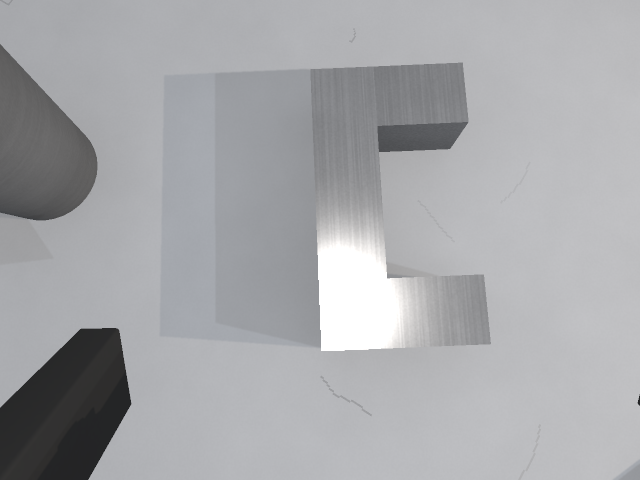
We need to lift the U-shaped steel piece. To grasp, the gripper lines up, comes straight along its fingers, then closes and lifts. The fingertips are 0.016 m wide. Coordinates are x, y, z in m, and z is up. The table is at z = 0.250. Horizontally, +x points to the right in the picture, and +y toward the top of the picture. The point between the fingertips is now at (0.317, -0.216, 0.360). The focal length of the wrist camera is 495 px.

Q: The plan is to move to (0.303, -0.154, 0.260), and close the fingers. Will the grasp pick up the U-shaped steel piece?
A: Yes.

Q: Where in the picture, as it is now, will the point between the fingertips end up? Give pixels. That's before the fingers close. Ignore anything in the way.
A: (318, 186)

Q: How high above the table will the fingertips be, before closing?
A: 0.010 m
